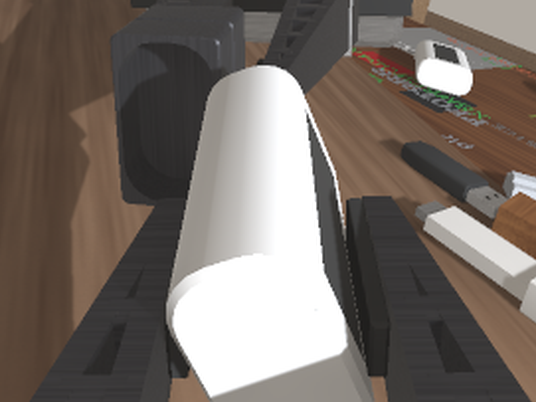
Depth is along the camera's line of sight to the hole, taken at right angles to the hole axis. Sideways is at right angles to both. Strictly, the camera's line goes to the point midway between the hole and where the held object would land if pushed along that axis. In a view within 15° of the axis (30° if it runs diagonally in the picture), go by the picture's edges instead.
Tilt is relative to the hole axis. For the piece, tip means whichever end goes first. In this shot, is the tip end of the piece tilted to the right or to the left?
It's tilted to the left.
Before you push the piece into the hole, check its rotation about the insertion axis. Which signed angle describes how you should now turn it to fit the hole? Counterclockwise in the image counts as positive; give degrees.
-20.4°
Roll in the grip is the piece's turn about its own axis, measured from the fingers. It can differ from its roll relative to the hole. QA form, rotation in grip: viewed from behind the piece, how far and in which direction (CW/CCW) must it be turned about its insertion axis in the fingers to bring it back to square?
20.4° CW
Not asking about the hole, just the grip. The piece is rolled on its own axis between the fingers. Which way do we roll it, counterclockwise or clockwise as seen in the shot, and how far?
Clockwise, 20.4°
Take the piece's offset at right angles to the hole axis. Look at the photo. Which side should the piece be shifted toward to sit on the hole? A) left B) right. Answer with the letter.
A
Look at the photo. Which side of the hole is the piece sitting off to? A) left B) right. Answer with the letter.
B
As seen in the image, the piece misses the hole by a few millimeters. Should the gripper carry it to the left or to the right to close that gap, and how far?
To the left, 18.6 mm
